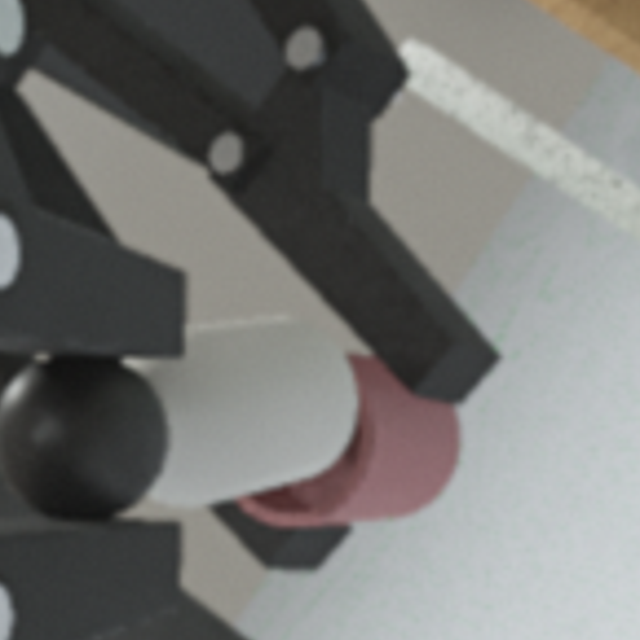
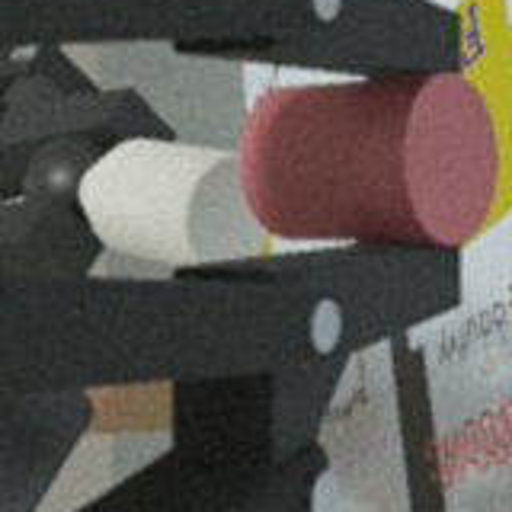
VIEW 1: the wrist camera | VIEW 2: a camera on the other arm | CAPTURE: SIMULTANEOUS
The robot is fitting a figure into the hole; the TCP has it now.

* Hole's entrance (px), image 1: [289, 436]
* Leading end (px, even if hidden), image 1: [285, 397]
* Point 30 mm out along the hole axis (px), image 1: [136, 432]
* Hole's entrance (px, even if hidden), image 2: [290, 163]
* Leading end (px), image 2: [231, 215]
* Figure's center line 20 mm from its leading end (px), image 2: [132, 196]
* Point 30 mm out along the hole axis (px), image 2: [125, 167]
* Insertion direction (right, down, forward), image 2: [0.80, -0.02, -0.59]
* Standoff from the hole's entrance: 1.2 cm
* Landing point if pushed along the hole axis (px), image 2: [300, 215]
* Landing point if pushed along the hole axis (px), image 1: [338, 401]
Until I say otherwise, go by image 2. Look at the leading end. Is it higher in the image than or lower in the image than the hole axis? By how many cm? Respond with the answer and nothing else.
0.6 cm lower
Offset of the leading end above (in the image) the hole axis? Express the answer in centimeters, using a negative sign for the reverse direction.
-0.6
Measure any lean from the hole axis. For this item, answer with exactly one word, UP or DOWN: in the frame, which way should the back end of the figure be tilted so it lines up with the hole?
DOWN
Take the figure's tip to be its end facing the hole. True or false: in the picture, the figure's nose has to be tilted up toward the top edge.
True
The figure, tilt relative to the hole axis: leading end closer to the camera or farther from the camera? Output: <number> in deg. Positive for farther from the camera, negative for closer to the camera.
-3
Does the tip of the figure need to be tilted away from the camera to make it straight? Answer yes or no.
yes
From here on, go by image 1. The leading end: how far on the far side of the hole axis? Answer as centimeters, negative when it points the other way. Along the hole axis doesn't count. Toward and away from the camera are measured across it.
-0.5
